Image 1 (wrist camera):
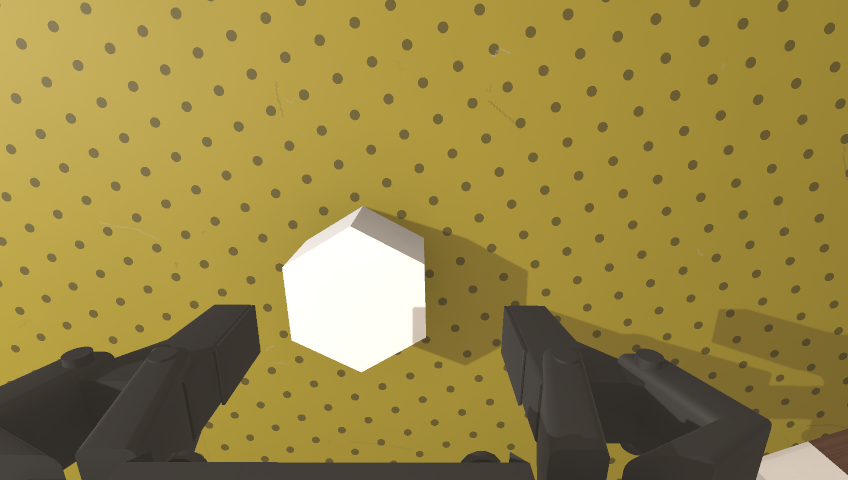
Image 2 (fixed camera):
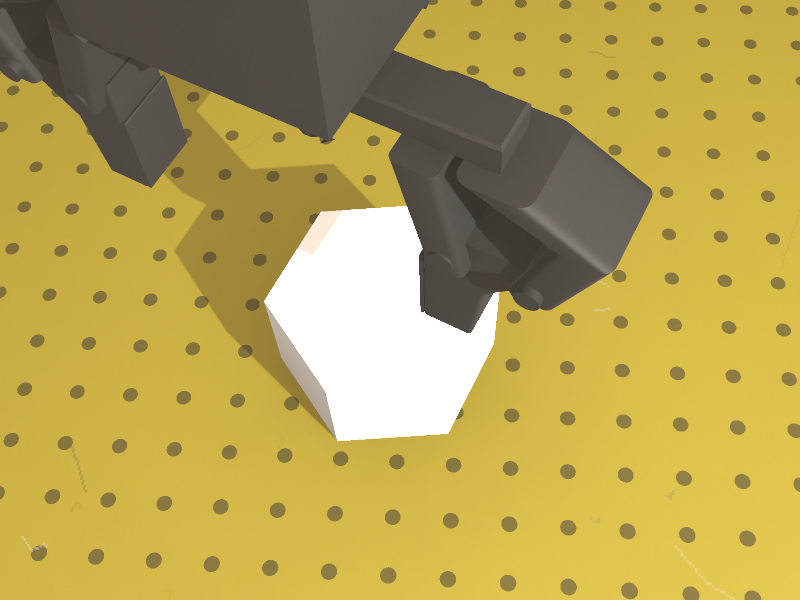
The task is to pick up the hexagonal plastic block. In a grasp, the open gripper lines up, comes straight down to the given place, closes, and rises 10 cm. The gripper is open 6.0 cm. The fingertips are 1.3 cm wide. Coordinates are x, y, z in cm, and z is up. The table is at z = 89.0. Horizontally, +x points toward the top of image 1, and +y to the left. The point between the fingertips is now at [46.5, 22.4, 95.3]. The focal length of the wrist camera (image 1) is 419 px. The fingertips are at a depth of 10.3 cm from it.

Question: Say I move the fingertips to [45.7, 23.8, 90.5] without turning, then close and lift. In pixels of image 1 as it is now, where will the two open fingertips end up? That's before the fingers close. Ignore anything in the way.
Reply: [273, 284] and [439, 285]

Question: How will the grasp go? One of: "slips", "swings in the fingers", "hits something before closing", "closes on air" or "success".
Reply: success

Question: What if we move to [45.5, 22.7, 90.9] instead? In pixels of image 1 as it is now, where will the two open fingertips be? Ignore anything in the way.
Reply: [299, 292] and [468, 292]

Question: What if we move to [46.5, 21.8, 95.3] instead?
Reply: [283, 328] and [527, 329]
